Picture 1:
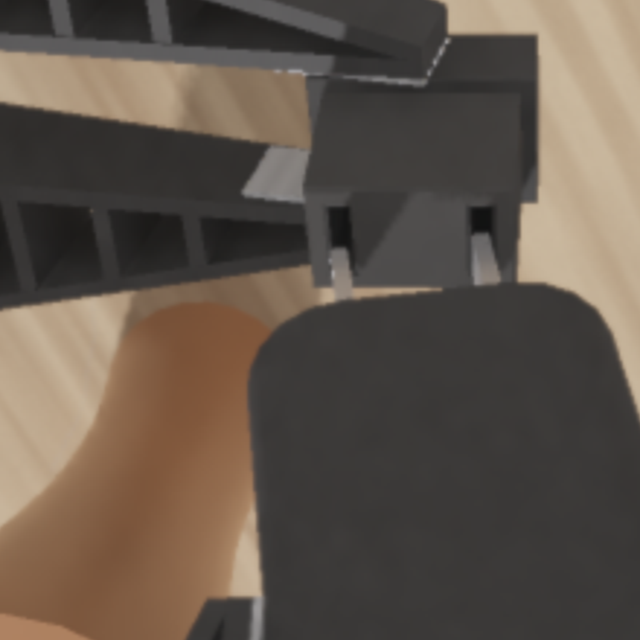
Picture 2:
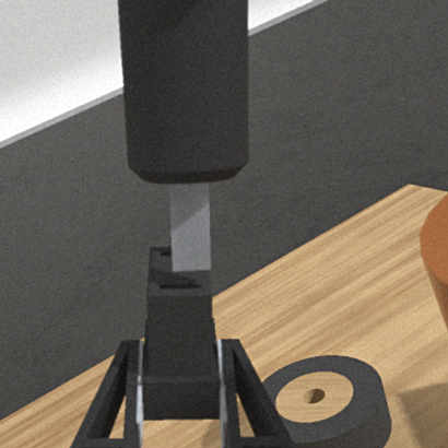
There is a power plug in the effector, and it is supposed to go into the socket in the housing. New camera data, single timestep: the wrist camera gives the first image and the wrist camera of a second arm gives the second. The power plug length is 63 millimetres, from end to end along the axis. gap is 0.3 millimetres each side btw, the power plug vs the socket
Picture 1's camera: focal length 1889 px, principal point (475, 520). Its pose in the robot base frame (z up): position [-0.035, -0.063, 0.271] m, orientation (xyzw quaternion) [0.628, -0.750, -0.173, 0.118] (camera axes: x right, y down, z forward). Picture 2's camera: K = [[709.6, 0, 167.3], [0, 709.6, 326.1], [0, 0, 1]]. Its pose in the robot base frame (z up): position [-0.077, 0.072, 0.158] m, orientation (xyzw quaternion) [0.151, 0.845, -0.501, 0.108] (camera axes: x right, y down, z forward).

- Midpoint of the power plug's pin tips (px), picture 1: (410, 269)
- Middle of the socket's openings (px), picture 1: (411, 240)
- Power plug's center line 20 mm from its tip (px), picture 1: (437, 402)
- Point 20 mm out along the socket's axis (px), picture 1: (393, 378)
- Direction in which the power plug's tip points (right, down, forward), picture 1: [-0.13, -0.65, 0.75]
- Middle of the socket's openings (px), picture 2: (179, 268)
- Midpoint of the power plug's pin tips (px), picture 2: (191, 260)
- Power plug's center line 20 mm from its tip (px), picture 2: (187, 143)
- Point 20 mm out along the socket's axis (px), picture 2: (177, 156)
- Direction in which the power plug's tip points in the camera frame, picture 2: [0.04, 0.93, 0.35]
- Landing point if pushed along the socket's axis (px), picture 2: (191, 268)
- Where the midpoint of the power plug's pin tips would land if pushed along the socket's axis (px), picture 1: (411, 260)
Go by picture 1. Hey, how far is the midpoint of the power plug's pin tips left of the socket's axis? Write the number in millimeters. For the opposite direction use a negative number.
-0.3
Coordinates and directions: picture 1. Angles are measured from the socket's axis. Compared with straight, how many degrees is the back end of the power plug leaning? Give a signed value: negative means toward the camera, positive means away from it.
-3°
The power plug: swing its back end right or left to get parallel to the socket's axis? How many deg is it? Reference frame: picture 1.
10° left
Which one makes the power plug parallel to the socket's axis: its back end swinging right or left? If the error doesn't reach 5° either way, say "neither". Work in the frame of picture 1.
Left
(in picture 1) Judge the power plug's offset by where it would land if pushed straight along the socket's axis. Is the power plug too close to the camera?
No.
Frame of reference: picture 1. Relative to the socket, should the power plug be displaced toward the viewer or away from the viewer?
Toward the viewer
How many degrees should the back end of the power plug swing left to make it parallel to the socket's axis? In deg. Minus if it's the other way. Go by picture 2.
-1
